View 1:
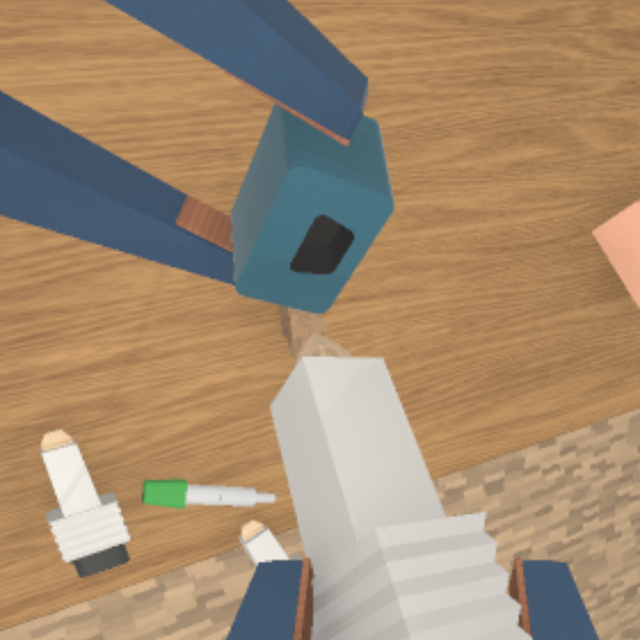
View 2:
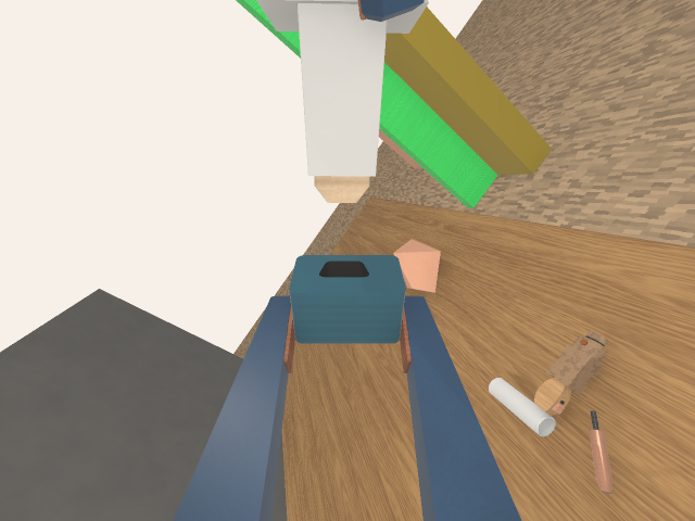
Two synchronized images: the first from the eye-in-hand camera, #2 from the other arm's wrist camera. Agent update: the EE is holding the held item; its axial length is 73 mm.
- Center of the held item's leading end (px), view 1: (314, 346)
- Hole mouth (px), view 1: (323, 249)
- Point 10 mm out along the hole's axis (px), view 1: (328, 289)
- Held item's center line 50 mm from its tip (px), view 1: (399, 615)
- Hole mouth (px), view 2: (344, 268)
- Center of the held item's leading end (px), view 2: (341, 201)
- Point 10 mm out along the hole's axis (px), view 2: (344, 241)
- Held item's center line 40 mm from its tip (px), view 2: (342, 20)
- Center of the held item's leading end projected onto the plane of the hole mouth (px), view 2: (342, 277)
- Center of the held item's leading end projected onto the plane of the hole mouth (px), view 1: (302, 241)
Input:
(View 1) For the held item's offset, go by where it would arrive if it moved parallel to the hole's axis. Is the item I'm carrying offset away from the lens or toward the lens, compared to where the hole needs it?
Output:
It's offset toward the lens.
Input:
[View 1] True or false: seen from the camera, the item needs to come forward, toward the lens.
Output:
False
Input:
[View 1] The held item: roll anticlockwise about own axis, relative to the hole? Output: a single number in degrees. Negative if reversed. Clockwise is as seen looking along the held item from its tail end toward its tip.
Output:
+1
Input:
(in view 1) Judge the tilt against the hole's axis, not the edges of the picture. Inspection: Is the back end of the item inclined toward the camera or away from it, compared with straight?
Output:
The back end is inclined 6° away from the camera.
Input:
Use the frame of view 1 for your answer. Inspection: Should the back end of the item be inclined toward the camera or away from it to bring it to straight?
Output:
The back end should be inclined 6° toward the camera.
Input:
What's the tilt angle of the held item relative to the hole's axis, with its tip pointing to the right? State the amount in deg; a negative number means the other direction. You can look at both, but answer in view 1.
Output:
-10
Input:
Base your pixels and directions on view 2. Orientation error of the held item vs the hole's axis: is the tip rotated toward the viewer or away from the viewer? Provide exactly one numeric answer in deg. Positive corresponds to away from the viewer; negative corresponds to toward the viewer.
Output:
-11
